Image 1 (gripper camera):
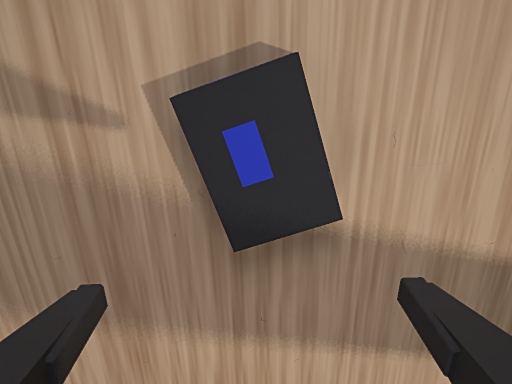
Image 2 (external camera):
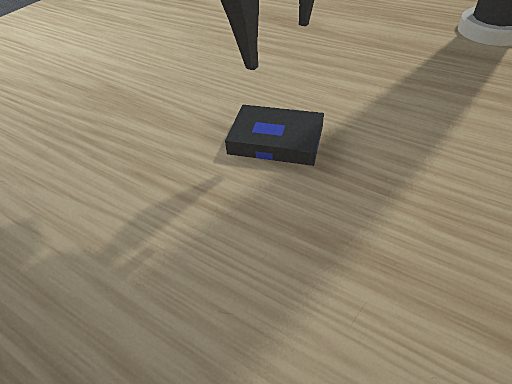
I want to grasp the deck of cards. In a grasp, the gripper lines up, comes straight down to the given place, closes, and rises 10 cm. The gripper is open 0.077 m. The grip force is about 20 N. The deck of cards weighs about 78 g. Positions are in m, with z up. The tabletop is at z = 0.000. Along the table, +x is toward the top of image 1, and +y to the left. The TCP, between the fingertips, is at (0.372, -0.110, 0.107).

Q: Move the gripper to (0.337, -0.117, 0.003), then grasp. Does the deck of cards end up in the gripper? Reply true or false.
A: false

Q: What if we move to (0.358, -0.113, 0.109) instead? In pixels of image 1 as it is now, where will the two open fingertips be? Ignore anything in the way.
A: (119, 341) and (400, 334)

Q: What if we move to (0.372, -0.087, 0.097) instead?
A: (36, 273) and (302, 268)

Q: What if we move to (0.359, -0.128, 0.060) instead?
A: (201, 245) and (388, 241)

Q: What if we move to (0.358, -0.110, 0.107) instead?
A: (115, 337) and (389, 331)

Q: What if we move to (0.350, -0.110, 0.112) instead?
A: (112, 372) and (392, 365)
